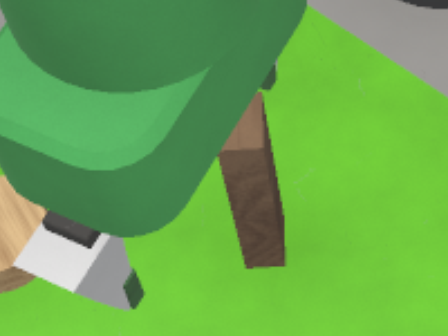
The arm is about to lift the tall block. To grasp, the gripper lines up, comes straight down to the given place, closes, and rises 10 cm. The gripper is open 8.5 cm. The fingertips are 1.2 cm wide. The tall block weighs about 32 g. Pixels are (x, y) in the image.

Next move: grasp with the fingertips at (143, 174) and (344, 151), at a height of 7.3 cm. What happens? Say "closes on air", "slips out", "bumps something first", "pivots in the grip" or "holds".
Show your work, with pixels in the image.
Way in: clear.
The fingers overlap it by 3.5 cm from their tips.
Width at the pads: 1.9 cm
Once gripped, the pads press on it head-on.
Weight: about 32 g
Center of mass: (253, 186), 0.1 cm horizontally from the middle of where it's gripped
The pads can hold that.
Answer: holds
